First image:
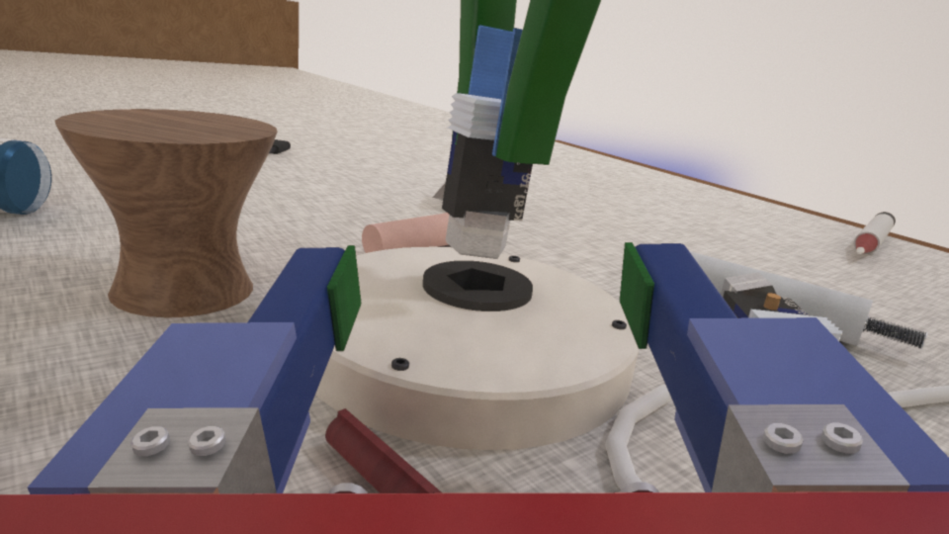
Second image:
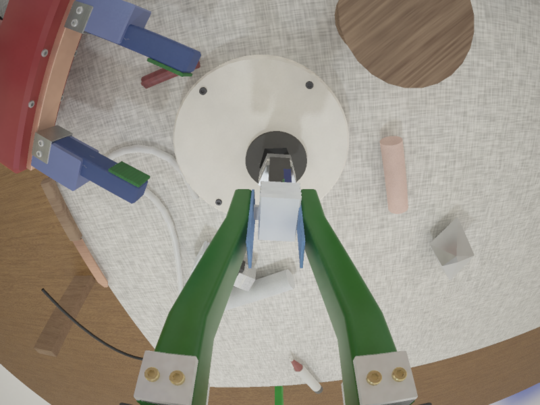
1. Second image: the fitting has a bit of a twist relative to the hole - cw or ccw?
cw

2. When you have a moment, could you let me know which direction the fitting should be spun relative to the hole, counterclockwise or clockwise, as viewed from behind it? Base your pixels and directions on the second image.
Counterclockwise

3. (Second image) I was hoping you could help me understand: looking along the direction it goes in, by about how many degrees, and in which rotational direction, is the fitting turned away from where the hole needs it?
6° clockwise

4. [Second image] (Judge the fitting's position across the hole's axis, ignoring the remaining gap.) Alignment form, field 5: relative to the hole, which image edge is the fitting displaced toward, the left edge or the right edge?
Right edge

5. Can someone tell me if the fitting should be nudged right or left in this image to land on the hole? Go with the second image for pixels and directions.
It should be nudged left.

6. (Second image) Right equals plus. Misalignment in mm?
1.2 mm

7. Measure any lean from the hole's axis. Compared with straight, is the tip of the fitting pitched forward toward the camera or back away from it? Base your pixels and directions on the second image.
The tip is pitched forward toward the camera.

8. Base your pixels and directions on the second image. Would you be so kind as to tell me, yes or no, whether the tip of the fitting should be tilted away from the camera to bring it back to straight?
Yes

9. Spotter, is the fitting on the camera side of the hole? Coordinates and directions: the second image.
Yes

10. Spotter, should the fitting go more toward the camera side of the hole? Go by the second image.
No
